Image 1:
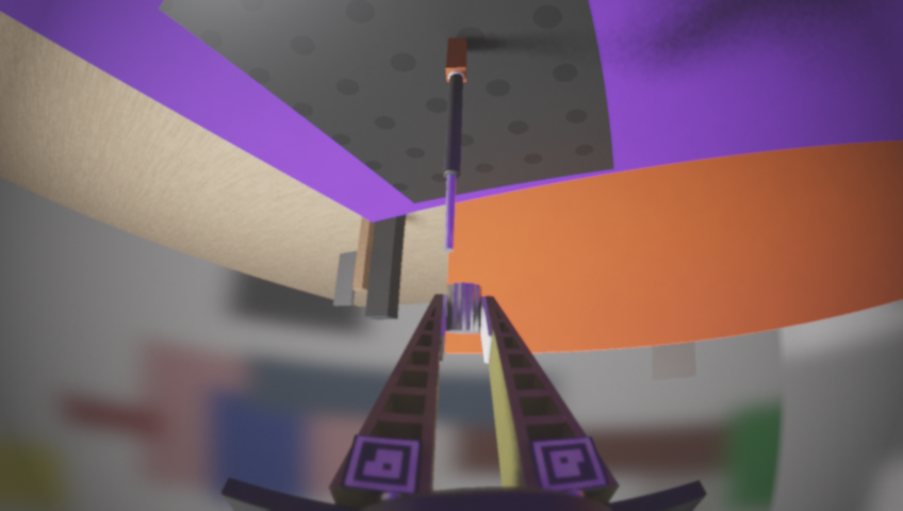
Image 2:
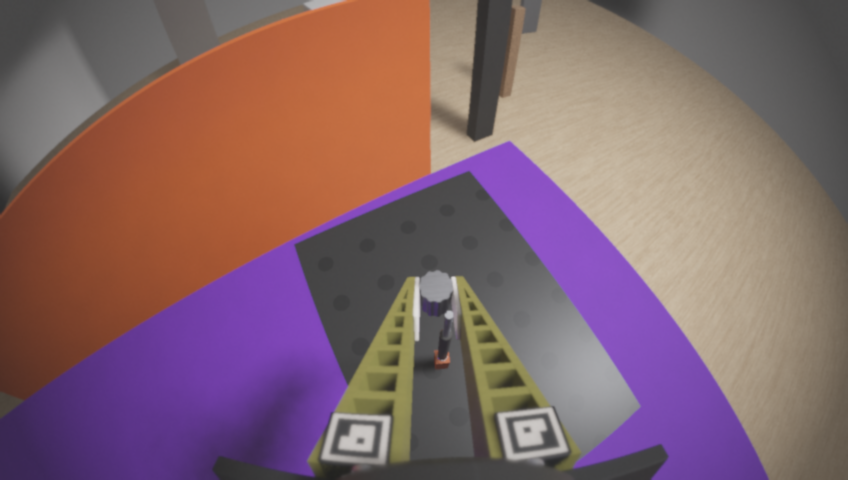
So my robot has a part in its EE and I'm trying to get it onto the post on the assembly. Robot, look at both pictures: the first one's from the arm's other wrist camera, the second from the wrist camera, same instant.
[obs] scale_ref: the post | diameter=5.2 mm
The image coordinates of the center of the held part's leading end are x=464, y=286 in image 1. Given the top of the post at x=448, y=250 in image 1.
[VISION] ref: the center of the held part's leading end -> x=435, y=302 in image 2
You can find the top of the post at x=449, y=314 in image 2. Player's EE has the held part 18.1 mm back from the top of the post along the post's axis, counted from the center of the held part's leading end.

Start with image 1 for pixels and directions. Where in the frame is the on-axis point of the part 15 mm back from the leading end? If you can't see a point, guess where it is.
x=463, y=316

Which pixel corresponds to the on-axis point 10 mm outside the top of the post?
x=447, y=269

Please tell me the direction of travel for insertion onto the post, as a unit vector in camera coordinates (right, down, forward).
[0.04, -0.95, 0.31]

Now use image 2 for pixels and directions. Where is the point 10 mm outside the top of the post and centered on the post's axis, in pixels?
x=450, y=309

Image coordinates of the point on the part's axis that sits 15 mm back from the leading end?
x=435, y=292

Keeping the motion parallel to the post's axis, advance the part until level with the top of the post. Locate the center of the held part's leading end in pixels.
x=435, y=313

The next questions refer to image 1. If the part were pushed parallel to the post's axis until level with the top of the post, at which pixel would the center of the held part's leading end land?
x=465, y=251

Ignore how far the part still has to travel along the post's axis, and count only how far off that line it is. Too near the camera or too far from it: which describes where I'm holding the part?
Too far from it.

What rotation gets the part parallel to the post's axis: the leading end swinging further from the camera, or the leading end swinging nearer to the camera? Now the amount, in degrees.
0°
